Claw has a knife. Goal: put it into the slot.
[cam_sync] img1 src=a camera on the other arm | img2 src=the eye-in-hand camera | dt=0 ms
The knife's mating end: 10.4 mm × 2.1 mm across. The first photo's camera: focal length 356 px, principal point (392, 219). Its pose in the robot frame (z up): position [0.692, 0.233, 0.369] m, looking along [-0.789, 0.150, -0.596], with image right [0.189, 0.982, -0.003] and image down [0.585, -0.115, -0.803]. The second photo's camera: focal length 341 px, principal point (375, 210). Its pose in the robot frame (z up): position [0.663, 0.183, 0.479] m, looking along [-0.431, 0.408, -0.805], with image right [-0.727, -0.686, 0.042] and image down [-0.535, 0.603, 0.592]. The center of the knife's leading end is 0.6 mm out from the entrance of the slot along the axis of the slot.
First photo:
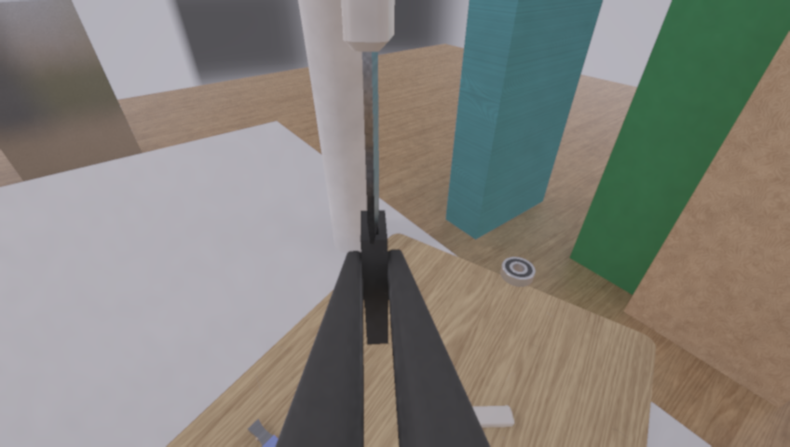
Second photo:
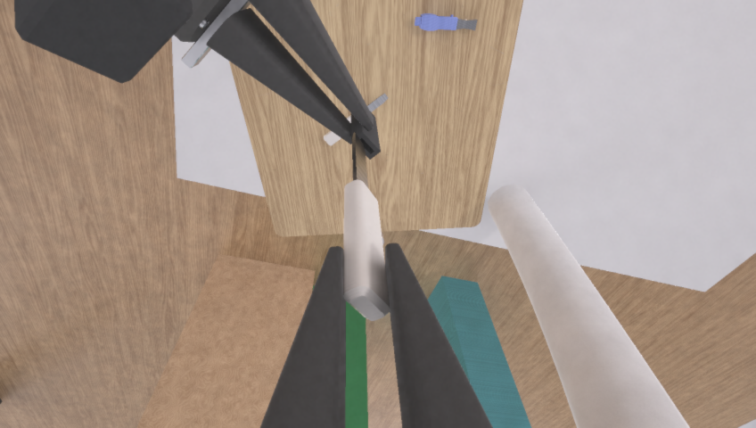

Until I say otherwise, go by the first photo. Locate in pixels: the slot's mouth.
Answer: (373, 224)

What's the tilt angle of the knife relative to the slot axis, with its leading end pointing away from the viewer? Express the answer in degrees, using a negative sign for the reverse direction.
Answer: -1

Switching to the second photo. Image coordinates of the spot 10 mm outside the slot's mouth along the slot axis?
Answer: (367, 154)

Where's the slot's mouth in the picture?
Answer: (366, 146)

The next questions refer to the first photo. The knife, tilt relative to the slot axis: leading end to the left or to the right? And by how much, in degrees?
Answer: left, 1°

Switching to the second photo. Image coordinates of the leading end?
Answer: (358, 138)

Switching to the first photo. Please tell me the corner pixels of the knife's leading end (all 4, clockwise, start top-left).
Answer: (374, 227), (377, 227), (373, 244), (370, 244)

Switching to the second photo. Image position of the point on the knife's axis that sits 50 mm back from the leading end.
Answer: (361, 191)

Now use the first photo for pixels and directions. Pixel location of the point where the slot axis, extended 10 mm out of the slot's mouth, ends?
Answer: (372, 197)

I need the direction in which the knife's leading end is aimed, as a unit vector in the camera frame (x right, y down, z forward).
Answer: [-0.01, 0.84, 0.55]

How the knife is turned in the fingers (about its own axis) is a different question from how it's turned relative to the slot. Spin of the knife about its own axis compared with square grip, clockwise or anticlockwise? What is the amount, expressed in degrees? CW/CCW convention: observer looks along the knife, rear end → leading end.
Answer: anticlockwise, 29°

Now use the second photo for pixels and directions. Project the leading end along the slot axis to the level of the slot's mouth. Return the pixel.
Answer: (358, 137)

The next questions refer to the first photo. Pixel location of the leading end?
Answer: (373, 235)

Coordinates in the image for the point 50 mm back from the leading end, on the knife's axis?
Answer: (370, 54)

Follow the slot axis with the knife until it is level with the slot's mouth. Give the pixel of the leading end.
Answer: (374, 237)

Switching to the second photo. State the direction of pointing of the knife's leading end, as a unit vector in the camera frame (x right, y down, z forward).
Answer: [-0.06, -0.64, 0.77]

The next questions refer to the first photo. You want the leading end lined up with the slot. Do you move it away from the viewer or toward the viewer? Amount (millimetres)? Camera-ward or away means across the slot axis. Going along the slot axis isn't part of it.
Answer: away, 7 mm

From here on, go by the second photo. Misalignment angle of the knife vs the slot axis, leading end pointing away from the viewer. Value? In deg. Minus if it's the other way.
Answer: -1
